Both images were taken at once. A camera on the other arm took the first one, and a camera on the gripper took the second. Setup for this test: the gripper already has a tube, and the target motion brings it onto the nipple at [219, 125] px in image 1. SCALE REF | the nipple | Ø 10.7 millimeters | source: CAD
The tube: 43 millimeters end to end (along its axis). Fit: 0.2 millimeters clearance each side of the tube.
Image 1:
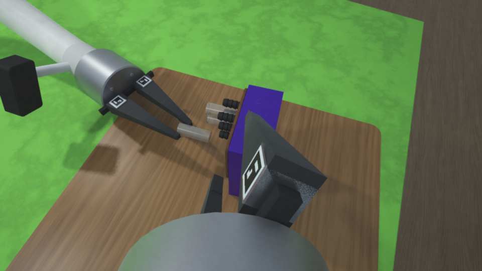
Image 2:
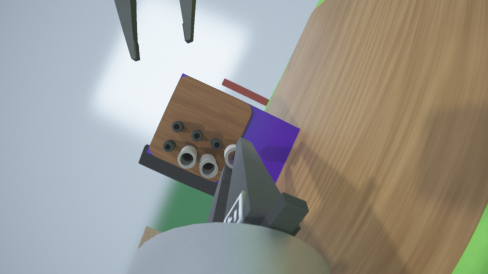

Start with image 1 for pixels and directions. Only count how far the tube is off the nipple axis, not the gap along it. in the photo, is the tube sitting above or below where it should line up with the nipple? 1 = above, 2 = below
2
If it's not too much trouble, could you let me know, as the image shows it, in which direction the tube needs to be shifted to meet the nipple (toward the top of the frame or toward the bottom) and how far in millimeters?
Toward the top of the frame, 17.0 mm
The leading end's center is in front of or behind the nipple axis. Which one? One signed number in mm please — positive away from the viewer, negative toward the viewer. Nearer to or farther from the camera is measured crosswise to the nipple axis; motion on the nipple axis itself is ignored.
29.6
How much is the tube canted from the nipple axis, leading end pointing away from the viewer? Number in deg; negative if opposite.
5
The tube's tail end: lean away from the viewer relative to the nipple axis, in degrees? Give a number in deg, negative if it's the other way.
-5
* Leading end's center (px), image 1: x=210, y=137
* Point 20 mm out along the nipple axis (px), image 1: x=203, y=121
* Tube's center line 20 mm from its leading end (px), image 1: x=195, y=132
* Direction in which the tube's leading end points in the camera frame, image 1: [0.96, 0.27, -0.02]
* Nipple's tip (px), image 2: x=196, y=136
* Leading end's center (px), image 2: x=233, y=153
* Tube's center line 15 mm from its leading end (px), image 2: x=234, y=154
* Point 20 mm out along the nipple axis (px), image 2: x=196, y=137
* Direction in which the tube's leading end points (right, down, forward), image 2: [-0.08, -0.02, 1.00]
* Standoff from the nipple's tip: 13.7 mm
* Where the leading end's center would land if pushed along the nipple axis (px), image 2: x=231, y=151
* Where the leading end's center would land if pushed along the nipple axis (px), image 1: x=220, y=139
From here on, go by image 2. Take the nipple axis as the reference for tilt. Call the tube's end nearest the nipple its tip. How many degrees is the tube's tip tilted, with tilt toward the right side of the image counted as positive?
5°
